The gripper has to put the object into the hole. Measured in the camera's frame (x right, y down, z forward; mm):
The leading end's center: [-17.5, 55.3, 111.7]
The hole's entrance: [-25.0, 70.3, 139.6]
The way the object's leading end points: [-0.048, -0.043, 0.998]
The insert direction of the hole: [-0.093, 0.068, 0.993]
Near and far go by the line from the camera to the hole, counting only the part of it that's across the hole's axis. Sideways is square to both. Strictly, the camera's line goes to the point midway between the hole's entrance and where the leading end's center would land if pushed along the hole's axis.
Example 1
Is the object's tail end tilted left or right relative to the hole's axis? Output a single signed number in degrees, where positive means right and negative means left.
-1
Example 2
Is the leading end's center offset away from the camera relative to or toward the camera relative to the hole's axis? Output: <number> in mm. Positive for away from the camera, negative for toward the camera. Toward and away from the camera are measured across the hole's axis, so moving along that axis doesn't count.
-13.7
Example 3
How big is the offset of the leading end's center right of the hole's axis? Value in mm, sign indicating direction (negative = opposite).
2.5
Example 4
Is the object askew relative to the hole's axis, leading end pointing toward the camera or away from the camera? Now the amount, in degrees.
Toward, 7 degrees
